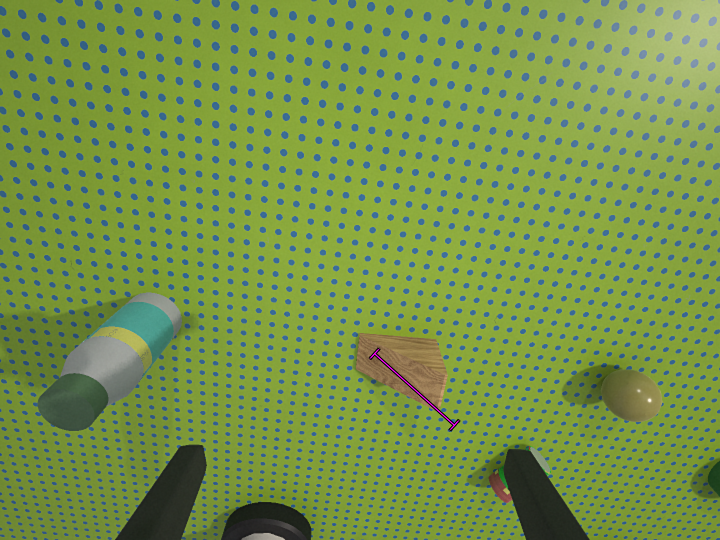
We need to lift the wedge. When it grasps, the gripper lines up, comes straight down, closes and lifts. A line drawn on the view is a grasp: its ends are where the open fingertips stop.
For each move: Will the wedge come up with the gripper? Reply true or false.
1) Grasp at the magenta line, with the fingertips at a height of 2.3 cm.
false
